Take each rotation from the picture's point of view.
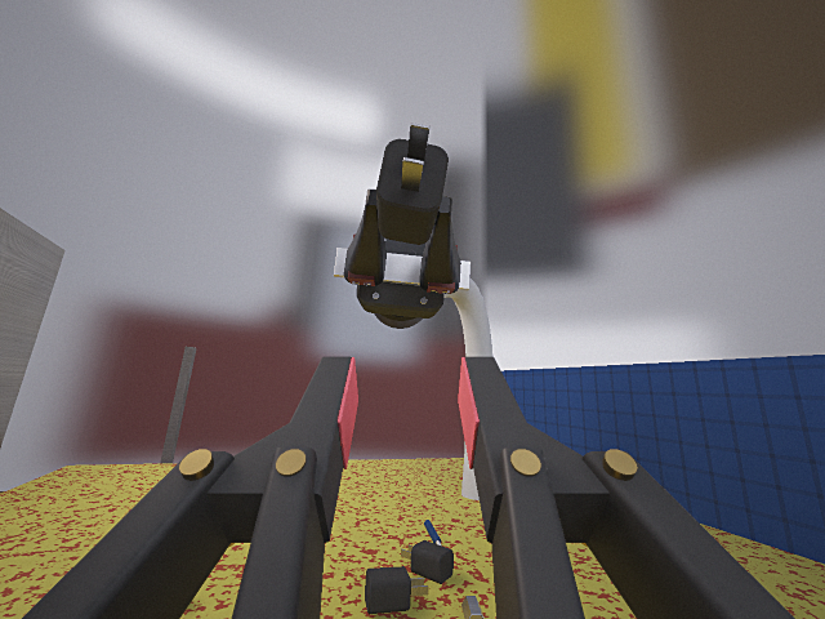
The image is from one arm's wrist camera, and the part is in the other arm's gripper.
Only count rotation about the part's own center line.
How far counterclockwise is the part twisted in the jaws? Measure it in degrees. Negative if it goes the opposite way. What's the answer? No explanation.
-4.6

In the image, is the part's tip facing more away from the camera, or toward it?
toward

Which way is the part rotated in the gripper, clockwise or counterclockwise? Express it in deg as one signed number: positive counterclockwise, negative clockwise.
-4.6
